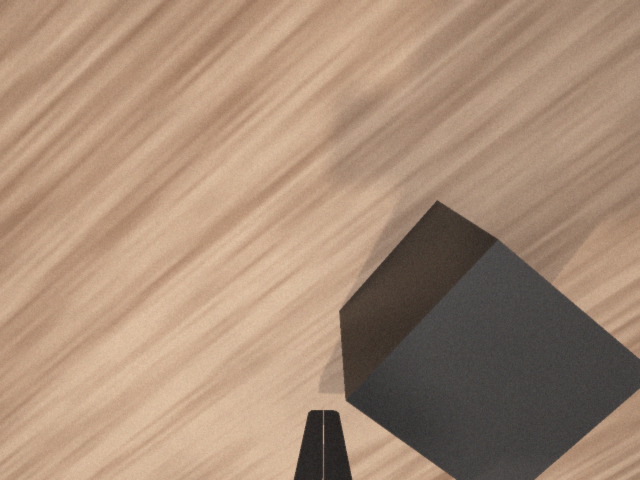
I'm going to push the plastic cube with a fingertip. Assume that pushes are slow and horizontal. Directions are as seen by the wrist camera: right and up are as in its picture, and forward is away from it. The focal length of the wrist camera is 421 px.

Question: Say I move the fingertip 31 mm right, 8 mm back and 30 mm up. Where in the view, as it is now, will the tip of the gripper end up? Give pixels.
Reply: (429, 322)

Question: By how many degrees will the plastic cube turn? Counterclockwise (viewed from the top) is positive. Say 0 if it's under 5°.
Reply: 0

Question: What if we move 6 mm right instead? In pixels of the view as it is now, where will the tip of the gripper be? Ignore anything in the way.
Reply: (342, 414)

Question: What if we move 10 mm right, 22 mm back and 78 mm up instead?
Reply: (363, 149)

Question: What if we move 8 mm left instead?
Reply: (298, 414)
